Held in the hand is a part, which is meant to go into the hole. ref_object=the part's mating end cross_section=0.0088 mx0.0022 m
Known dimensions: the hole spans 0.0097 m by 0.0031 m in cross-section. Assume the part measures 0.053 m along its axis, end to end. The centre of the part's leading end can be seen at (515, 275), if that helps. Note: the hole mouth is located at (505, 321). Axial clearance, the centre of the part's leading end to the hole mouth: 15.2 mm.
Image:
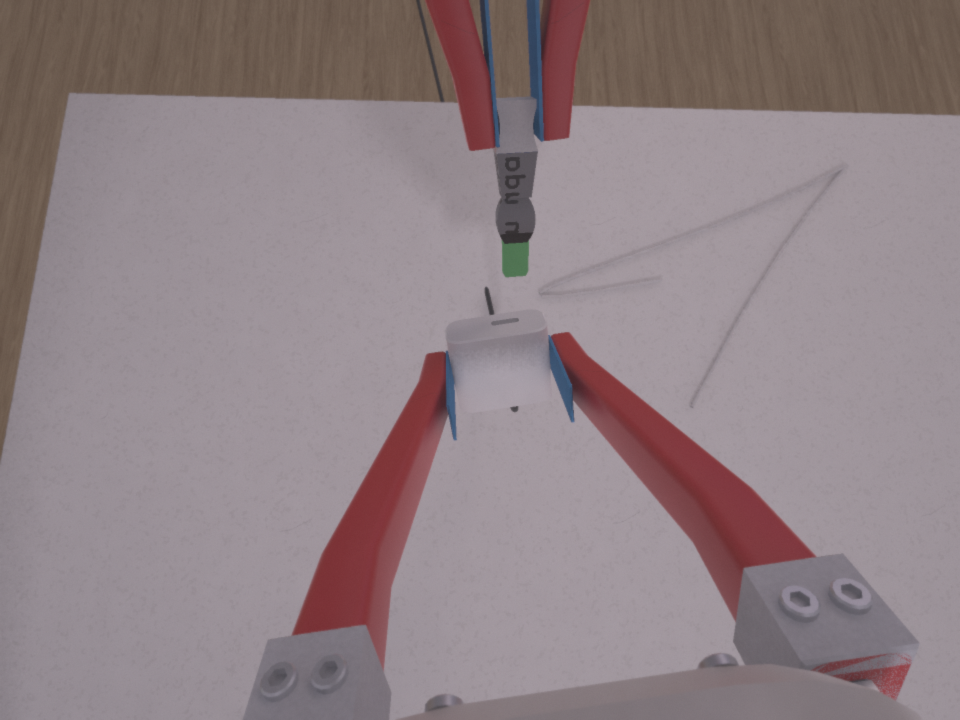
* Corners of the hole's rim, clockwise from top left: (490, 321), (518, 317), (519, 321), (491, 325)
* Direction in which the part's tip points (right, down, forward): [0.04, 0.85, 0.52]
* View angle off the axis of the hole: 61°
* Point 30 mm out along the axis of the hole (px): (494, 239)
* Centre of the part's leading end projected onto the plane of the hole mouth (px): (519, 315)
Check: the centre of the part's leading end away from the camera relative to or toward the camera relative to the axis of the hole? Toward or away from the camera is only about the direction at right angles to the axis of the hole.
Away
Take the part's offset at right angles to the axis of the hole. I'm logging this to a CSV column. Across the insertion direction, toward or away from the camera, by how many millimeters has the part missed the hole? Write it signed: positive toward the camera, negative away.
-3
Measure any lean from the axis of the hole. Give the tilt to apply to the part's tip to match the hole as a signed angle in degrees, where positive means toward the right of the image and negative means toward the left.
+5°
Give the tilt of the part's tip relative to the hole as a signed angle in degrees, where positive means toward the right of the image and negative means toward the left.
-5°
